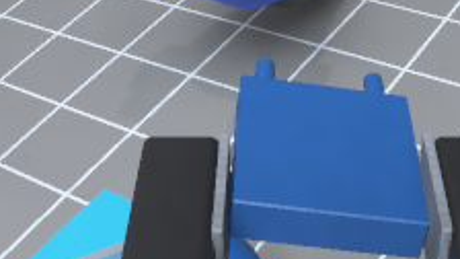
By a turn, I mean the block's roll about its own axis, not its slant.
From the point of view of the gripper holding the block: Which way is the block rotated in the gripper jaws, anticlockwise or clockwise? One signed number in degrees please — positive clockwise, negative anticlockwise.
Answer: 9
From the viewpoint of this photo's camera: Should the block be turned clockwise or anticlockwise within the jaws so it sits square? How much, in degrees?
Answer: Anticlockwise, 9°
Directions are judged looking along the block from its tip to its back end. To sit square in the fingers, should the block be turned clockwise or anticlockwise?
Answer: Clockwise
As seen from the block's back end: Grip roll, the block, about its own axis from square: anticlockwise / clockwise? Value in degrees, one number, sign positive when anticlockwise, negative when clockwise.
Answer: -9
